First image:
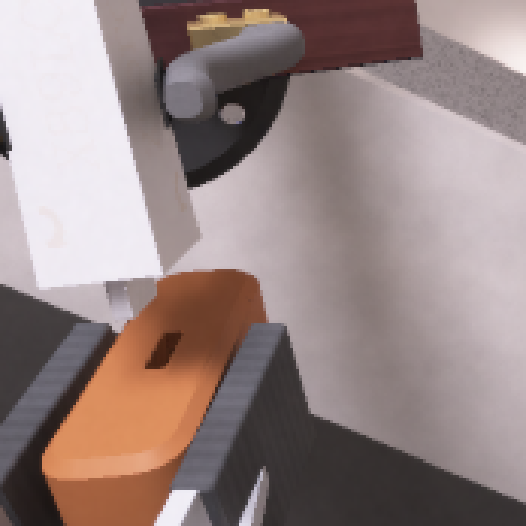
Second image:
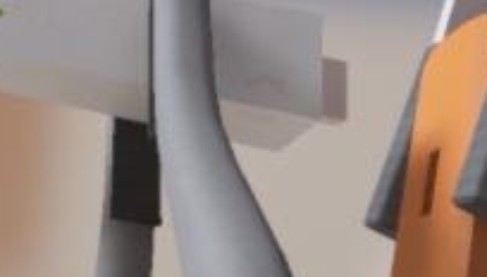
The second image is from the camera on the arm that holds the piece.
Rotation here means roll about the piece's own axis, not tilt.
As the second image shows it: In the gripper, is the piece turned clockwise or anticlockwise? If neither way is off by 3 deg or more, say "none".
Clockwise

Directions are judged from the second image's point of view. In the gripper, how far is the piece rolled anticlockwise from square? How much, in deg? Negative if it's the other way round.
-18
